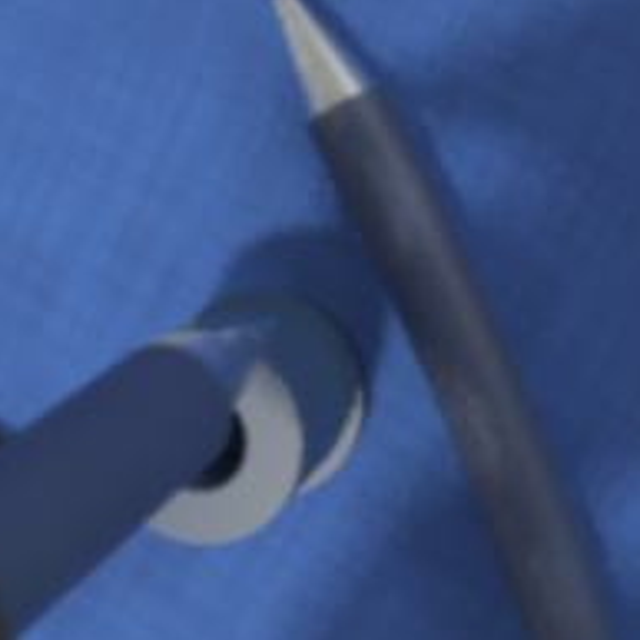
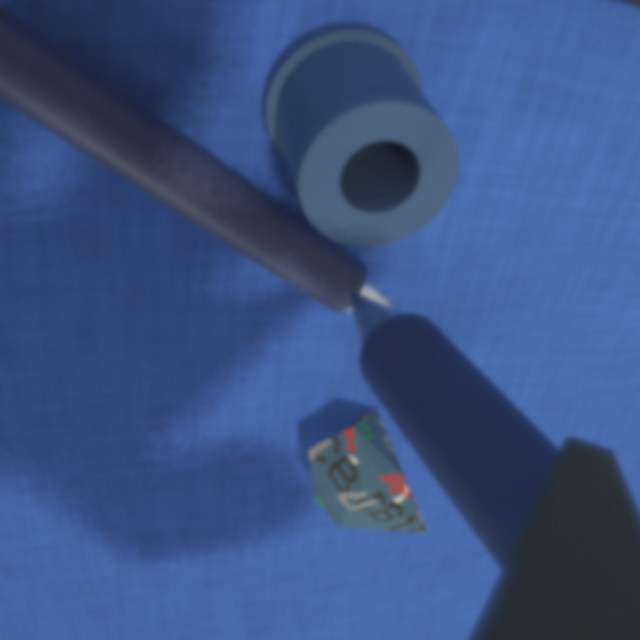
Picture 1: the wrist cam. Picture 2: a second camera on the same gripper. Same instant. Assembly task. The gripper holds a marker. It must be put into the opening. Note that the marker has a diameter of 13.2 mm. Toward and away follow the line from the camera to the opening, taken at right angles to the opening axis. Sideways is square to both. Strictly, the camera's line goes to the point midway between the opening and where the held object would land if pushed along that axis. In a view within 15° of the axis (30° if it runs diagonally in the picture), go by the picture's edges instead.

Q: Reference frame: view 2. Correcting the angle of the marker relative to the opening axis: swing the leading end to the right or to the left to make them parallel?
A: right
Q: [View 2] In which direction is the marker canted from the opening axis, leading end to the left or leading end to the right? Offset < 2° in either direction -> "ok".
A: left
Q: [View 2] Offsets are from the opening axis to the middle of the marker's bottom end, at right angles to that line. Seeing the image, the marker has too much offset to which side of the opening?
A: The left
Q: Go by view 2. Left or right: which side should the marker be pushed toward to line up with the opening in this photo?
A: right
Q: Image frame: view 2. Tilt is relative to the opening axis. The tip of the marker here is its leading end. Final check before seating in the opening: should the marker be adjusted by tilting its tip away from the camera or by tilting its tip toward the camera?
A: It should be adjusted by tilting its tip 13.0° toward the camera.
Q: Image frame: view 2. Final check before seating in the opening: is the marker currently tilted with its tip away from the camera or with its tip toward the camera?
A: It is tilted with its tip 13.0° away from the camera.
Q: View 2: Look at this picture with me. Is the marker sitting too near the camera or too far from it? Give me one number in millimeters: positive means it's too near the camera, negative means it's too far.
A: -15.7 mm
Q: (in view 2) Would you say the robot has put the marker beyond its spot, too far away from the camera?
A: Yes
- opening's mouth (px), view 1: (195, 439)
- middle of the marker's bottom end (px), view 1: (272, 322)
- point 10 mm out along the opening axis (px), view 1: (167, 457)
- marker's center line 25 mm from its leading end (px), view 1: (167, 409)
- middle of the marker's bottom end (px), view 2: (352, 294)
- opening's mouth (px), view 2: (380, 177)
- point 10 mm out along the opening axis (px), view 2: (395, 208)
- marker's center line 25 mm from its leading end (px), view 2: (403, 356)
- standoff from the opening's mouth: 6.2 mm
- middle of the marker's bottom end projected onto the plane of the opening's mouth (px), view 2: (344, 273)
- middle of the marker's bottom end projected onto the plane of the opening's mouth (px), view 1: (285, 316)
